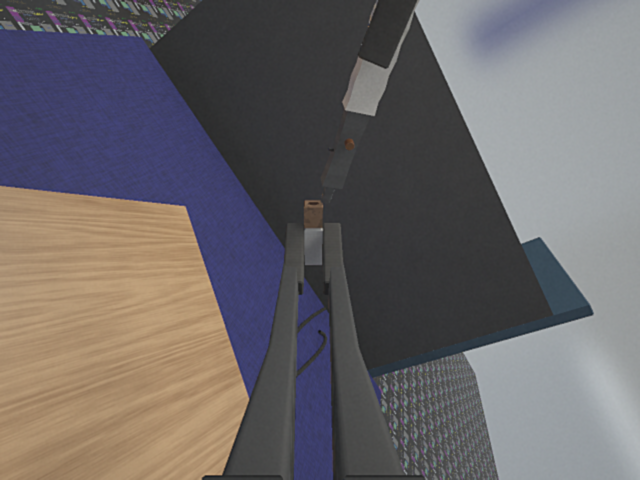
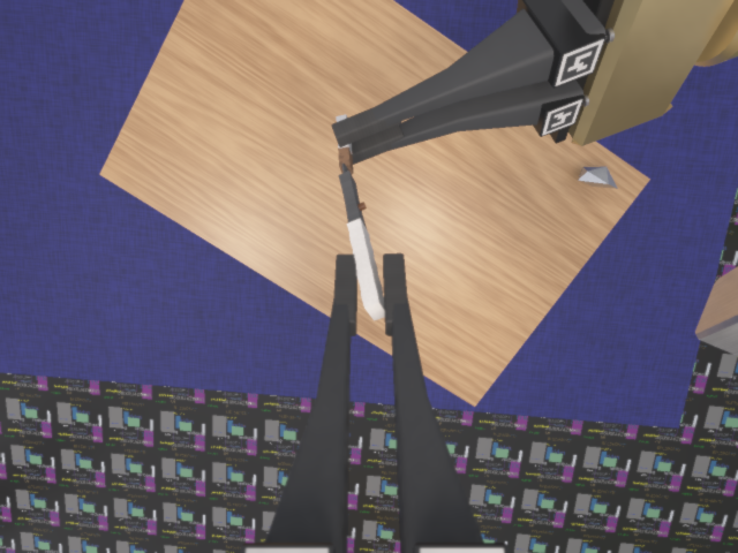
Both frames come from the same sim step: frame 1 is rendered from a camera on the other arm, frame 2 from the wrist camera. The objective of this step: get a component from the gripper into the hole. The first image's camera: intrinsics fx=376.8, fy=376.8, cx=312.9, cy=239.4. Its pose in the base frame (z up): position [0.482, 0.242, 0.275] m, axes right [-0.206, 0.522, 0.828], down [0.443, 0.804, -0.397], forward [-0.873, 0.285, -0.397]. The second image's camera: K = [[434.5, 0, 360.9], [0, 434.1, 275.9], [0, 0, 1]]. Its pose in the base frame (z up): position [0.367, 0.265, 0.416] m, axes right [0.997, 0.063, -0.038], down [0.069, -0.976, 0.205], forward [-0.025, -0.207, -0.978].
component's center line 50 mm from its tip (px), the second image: (363, 254)
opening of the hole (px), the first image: (313, 203)
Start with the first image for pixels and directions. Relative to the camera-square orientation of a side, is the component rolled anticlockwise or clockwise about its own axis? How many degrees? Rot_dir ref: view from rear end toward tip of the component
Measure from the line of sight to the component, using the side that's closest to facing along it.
Unclear from this view: probably between 12.0° anticlockwise and 58.0° anticlockwise. I'd look again from closer, or from another side.
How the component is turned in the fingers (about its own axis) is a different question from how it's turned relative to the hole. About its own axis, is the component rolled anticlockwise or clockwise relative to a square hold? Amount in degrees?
Can't tell exactly from this view: probably between 6.0° anticlockwise and 37.0° anticlockwise. I'd look again from closer, or from another side.
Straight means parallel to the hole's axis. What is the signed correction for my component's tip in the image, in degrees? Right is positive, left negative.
14.9°
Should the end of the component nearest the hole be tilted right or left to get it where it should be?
right
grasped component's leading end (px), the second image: (344, 166)
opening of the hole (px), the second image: (346, 171)
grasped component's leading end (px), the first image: (324, 202)
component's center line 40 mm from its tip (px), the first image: (361, 101)
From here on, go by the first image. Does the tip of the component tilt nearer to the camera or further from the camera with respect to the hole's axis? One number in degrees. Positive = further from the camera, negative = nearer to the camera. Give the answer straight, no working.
8.7
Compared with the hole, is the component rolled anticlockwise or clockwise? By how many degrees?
Can't tell exactly from this view: probably between 18.0° clockwise and 13.0° anticlockwise. I'd look again from closer, or from another side.
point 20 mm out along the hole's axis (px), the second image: (349, 211)
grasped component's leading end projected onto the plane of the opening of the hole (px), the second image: (344, 165)
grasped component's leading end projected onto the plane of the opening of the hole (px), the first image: (324, 203)
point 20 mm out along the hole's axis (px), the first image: (313, 152)
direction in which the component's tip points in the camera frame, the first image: [-0.25, 0.69, 0.67]
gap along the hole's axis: 1 mm
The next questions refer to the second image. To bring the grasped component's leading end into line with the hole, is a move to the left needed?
no
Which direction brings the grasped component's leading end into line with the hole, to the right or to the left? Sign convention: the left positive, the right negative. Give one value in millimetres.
-1
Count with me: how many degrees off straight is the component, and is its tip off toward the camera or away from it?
16.3 degrees, away from the camera.
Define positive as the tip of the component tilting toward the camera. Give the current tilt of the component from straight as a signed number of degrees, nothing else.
-16.3
